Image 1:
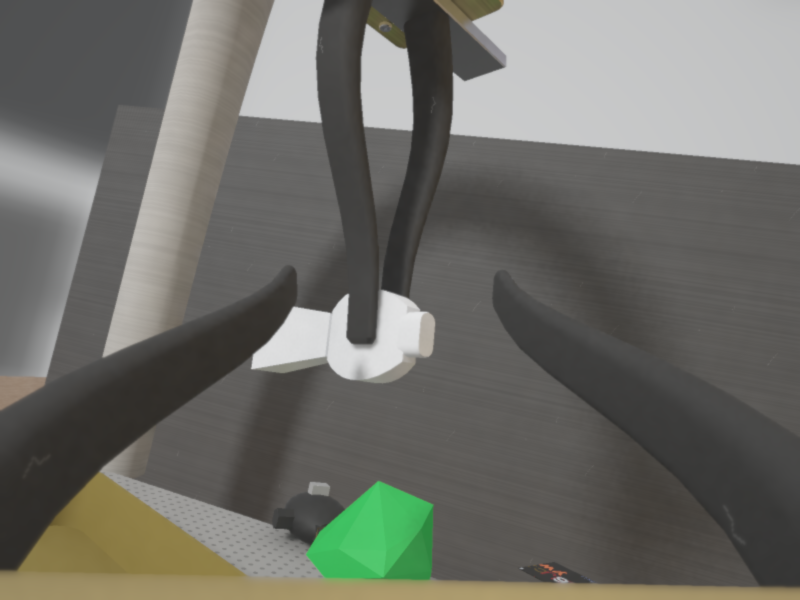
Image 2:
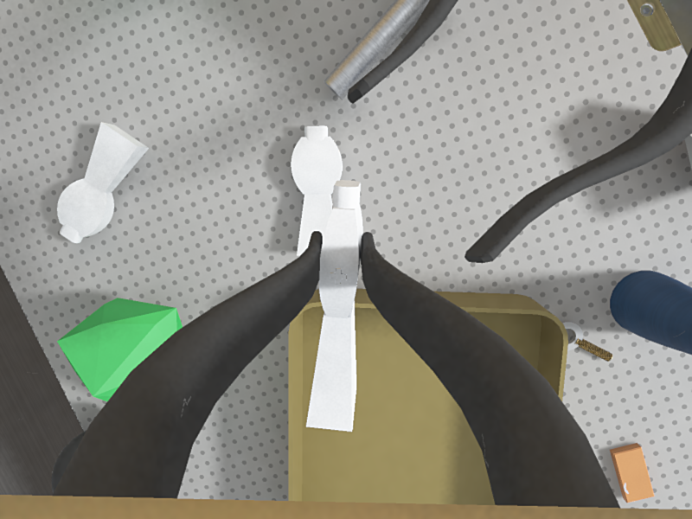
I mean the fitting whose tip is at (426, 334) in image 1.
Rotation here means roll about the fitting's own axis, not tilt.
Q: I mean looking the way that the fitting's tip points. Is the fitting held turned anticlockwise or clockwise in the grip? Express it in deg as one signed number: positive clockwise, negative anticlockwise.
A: -4
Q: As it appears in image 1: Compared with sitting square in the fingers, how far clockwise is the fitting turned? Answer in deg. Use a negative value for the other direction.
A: +4
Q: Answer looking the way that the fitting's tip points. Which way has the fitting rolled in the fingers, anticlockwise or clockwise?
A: anticlockwise
